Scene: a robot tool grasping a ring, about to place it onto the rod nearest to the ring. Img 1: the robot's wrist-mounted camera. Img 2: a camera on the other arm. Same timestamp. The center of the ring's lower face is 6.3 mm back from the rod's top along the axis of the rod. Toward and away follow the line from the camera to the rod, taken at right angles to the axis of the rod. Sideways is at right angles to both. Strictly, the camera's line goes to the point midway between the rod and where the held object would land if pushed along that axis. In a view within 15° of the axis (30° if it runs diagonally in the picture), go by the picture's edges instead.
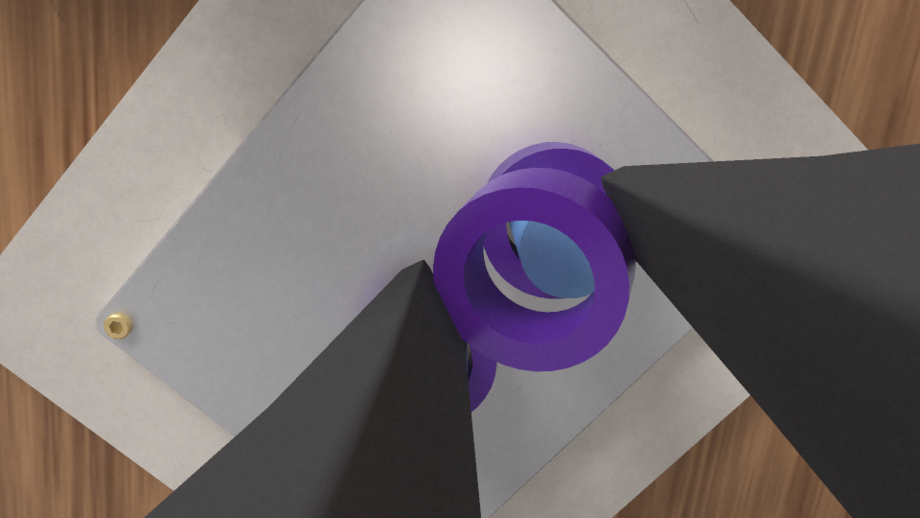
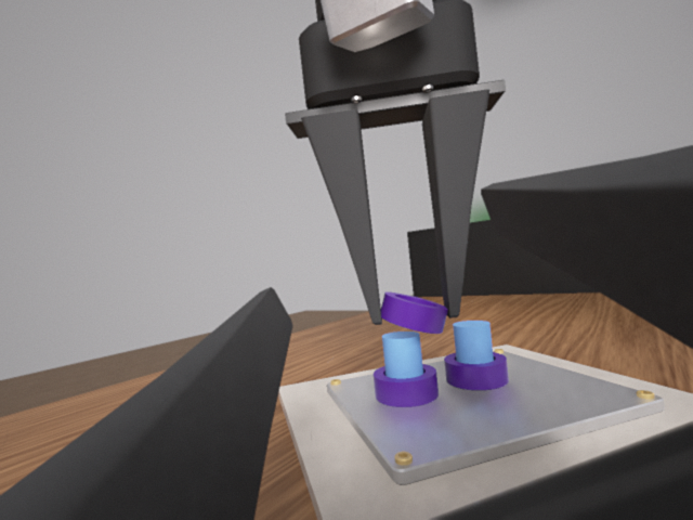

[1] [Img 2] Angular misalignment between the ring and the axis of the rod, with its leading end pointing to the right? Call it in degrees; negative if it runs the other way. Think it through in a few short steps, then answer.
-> Leading end at (410, 323)
10 mm back along its center line: (415, 304)
If it were straight, that would be at (408, 304)
The difference has a component of 6.4 px to the right
At about 1.95 px/mm, that's 6.4 / 1.95 = 3.3 mm
Its back end leans asin(3.3 / 10) = 19° that way, so its leading end points to the left
Answer: -19
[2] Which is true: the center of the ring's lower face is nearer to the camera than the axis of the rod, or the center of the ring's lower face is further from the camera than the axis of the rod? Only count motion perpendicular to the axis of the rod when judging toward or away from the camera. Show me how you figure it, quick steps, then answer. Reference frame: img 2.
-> Img 2: leading end at (410, 323), rod at (400, 335)
Img 1: leading end at (542, 256), rod at (571, 249)
Let g be the gap along the axis, d the offset away from img 2's camera, and s the offset to the right in img 2
s ≈ 5.7 mm
In img 2 it looks 5.6 mm out along the axis: 0.98 g + 0.2 d = 5.6
In img 1 it looks -1.5 mm out along the axis: 0.3 g + 0.94 d - 0.14 s = -1.5
Solving: g = 6.3 mm, d = -2.7 mm
Answer: nearer
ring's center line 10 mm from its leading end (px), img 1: (530, 278)
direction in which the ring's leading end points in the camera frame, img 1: [0.30, -0.37, 0.88]
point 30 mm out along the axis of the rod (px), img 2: (395, 278)
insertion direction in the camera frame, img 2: [0.10, 1.00, -0.01]
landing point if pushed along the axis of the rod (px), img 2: (411, 335)
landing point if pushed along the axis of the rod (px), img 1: (538, 247)
